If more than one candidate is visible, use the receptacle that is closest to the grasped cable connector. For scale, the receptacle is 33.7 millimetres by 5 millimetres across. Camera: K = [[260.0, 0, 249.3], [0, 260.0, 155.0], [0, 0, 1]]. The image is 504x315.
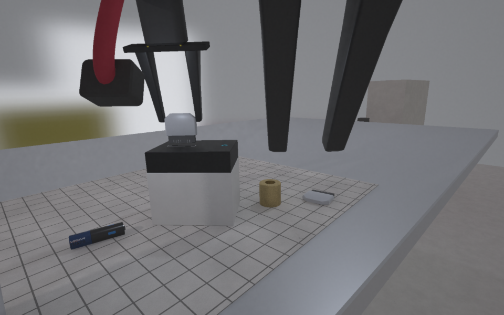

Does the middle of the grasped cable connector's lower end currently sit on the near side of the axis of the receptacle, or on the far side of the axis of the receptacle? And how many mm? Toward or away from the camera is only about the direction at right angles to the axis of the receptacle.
Can't tell exactly from this view: probably between 5.0 mm to the near side and 23.0 mm to the far side. A closer look or another angle would help.
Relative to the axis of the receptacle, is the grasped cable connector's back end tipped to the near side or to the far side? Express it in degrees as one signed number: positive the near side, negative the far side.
0
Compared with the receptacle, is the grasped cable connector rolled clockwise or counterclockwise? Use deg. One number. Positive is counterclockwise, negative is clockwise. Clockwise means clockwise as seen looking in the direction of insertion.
2
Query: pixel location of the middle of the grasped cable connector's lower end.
[182, 142]
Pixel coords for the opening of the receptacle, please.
[181, 145]
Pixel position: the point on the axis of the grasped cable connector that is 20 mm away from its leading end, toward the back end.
[181, 126]
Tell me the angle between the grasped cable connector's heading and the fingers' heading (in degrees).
17 degrees
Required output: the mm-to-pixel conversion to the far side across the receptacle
0.1
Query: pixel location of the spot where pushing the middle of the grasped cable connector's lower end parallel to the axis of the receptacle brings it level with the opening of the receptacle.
[182, 145]
